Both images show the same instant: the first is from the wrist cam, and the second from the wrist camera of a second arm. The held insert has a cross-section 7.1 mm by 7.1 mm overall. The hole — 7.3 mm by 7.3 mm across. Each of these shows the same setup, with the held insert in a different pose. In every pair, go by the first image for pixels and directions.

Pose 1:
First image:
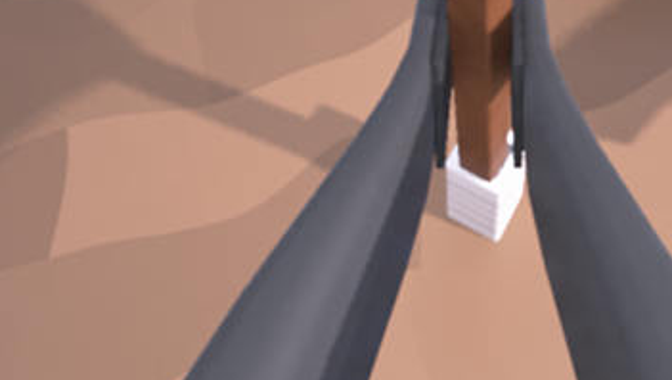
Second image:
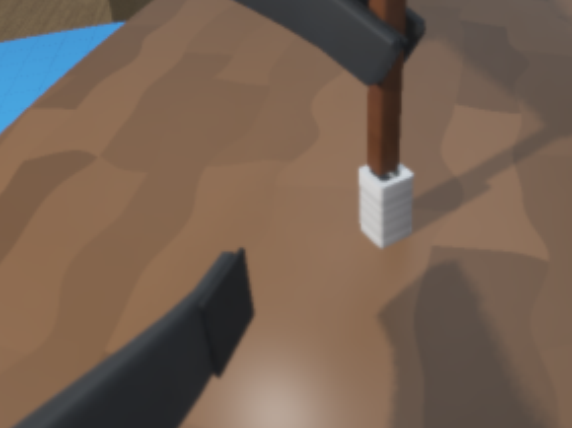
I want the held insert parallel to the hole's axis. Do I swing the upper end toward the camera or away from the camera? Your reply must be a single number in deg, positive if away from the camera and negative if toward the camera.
0
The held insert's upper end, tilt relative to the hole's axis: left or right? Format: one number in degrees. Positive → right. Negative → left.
-2
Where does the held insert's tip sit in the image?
(483, 158)
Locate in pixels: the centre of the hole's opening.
(487, 153)

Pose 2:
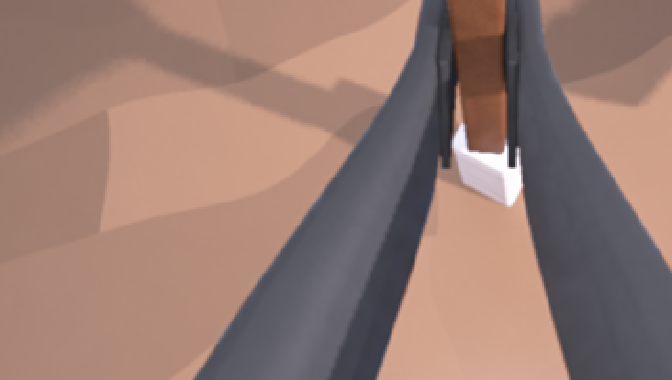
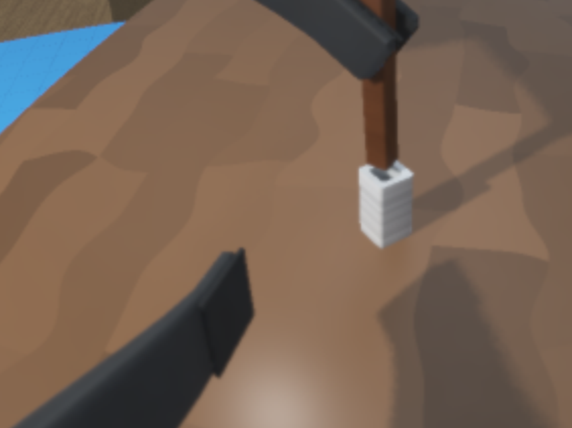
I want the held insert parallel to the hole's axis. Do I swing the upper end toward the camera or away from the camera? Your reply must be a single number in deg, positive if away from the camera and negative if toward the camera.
2
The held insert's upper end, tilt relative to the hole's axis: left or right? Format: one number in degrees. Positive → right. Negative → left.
2
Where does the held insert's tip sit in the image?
(486, 134)
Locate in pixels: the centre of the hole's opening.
(491, 131)
